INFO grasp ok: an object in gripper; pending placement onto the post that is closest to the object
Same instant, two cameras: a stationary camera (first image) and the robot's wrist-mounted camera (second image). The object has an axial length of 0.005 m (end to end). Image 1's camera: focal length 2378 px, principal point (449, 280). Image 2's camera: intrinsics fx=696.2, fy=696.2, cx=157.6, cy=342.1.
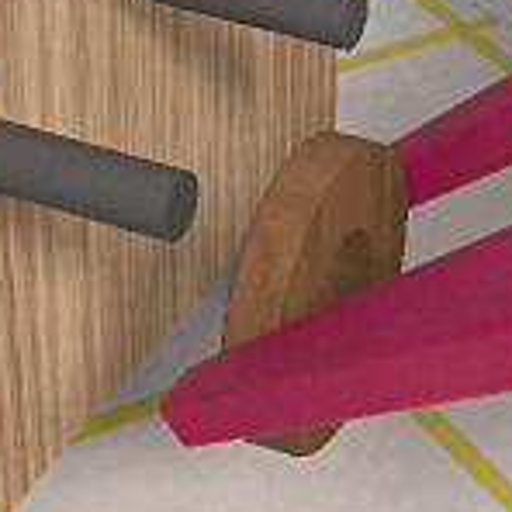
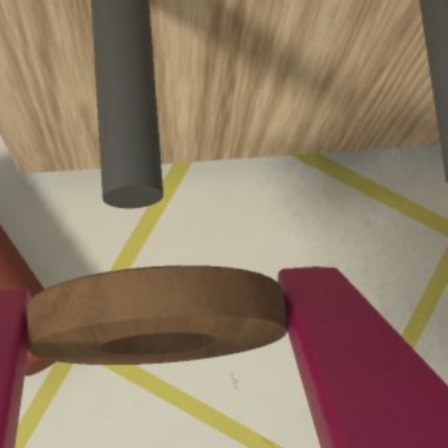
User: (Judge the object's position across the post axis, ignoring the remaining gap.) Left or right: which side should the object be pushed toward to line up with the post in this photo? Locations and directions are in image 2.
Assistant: left
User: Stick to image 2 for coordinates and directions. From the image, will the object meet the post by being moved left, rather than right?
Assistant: Yes
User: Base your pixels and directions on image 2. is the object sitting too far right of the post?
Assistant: yes
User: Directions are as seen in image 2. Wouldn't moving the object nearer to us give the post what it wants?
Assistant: Yes
